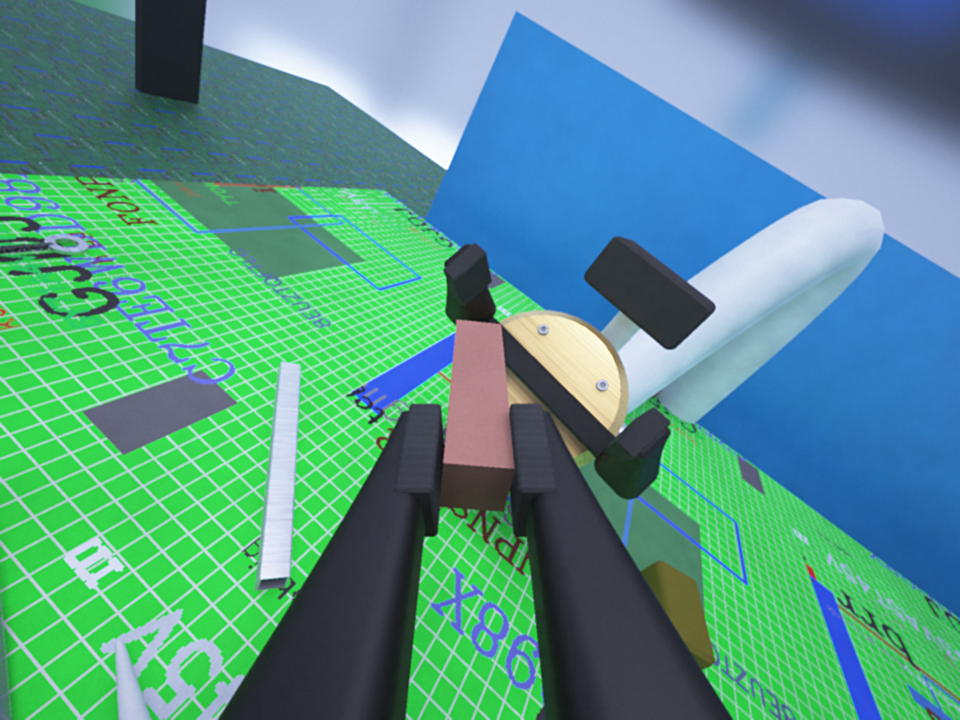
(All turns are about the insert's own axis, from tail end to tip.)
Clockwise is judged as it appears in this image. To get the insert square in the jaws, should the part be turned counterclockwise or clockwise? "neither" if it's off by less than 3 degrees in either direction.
Counterclockwise
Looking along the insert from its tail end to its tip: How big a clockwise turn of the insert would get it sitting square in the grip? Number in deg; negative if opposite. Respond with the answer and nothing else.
-7
